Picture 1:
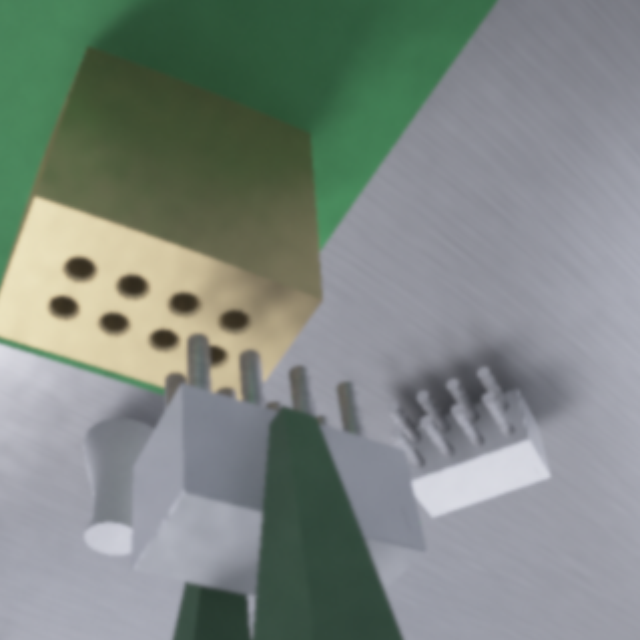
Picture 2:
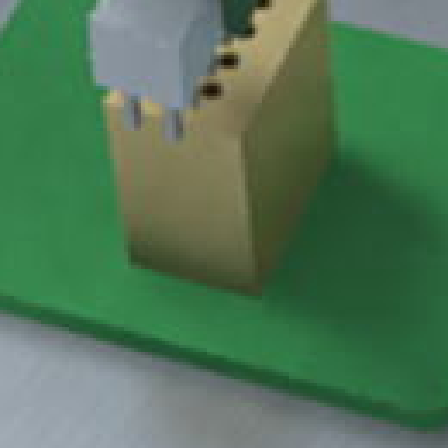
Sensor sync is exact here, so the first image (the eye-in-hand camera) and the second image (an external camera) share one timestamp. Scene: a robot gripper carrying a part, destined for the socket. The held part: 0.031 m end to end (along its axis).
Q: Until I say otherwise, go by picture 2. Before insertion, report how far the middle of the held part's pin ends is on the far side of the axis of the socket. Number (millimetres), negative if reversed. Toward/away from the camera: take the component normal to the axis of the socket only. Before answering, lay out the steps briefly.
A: Picture 2: leading end at x=179, y=80, socket at x=217, y=39
Picture 1: leading end at x=262, y=383, socket at x=148, y=314
Let g be the gap along the axis, d the offset away from picture 2's camera, and s the offset to the right in picture 2
s ≈ -7.7 mm
In picture 2 it looks -6.8 mm out along the axis: 0.69 g + 0.72 d + 0.01 s = -6.8
In picture 1 it looks 17.6 mm across the axis (right is positive): -0.98 d - 0.21 s = 17.6
Solving: g = 7.3 mm, d = -16.3 mm
=> -16.3

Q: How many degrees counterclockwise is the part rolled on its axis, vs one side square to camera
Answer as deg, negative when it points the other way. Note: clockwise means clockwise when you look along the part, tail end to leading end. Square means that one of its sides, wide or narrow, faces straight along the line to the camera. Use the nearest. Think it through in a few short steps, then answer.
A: Across its leading end, its midline runs from x=152, y=72 to x=207, y=89
Square to the camera, that would run from x=150, y=82 to x=209, y=79
So it's rolled about 26° clockwise
=> -26

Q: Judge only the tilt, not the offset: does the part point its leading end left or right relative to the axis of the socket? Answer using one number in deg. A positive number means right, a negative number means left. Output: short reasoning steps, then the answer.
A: Leading end at x=179, y=80
20 mm back along its center line: x=175, y=10
If it were straight, that would be at x=170, y=4
The difference has a component of 4.0 px right
At about 5.65 px/mm, that's 4.0 / 5.65 = 0.7 mm
Its tail end leans asin(0.7 / 20) = 2° that way, so its leading end points left
=> -2

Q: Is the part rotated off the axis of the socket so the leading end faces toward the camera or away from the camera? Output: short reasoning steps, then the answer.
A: Leading end at x=179, y=80
20 mm back along its center line: x=175, y=10
If it were straight, that would be at x=170, y=4
The difference has a component of 6.0 px toward the camera
At about 4.03 px/mm, that's 6.0 / 4.03 = 1.5 mm
Its tail end leans asin(1.5 / 20) = 4° that way, so its leading end points away from the camera
=> away
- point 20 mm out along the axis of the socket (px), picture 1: x=136, y=416
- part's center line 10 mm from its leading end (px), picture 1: x=267, y=434
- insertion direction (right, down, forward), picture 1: [0.01, -0.81, 0.59]
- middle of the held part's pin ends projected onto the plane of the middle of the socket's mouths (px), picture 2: x=183, y=107
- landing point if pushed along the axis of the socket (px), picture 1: x=262, y=348

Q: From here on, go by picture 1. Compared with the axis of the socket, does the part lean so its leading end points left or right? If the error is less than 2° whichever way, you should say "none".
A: left

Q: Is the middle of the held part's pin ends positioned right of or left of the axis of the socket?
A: right

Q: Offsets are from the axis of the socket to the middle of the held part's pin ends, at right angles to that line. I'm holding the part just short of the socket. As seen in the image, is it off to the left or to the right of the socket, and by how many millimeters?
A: To the right, 17.1 mm
